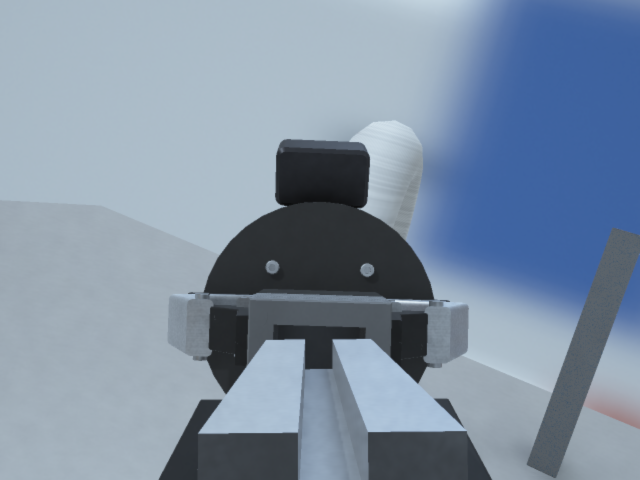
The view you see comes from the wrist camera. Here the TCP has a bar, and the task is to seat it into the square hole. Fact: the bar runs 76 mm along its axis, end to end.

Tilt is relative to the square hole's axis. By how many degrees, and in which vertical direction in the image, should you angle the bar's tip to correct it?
2° up

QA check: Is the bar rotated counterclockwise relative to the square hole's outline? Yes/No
Yes

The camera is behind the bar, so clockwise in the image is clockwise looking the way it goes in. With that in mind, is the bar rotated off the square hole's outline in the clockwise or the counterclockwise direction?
It's rotated off in the counterclockwise direction.
